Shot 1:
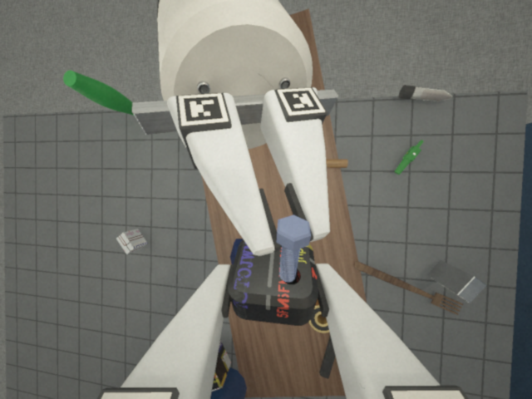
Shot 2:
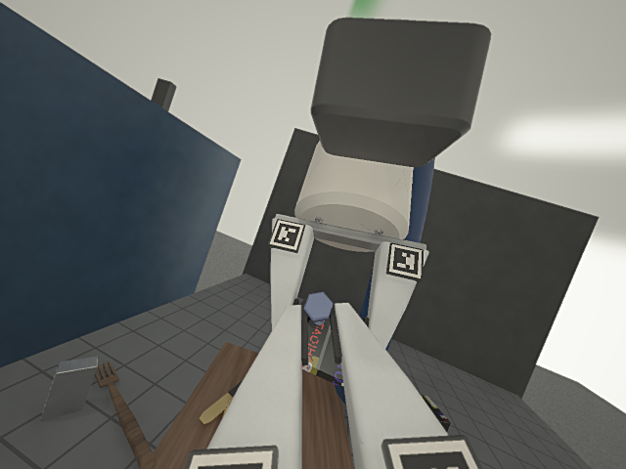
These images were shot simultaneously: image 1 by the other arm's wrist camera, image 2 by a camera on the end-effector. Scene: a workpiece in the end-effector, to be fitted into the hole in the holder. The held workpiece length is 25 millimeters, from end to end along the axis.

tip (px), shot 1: (287, 274)
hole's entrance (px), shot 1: (290, 275)
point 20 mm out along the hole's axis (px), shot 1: (294, 238)
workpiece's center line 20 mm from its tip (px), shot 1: (292, 236)
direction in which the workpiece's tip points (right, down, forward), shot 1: [-0.01, 0.83, 0.56]
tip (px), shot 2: (318, 318)
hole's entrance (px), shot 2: (315, 319)
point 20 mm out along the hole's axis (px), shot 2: (316, 310)
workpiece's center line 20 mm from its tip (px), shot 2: (318, 308)
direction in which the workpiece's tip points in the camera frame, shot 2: [0.03, 0.55, 0.83]
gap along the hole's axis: 0.1 cm
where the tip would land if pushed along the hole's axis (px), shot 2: (318, 319)
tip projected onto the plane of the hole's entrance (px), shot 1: (287, 276)
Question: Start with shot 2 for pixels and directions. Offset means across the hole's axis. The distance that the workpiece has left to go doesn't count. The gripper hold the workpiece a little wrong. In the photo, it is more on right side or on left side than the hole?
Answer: Right side
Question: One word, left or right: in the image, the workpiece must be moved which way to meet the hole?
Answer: left
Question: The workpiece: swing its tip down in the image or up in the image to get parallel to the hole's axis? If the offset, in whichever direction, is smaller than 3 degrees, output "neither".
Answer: neither
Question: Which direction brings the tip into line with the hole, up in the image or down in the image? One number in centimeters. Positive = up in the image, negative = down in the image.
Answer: 0.0
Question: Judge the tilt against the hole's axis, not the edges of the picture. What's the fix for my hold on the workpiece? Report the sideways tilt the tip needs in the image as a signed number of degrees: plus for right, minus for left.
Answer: -2°
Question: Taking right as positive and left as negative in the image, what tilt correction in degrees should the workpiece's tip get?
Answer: -2°
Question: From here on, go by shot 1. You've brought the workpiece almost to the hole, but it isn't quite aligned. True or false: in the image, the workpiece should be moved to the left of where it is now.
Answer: False
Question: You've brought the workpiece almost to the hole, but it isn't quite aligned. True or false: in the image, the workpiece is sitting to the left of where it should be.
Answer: True
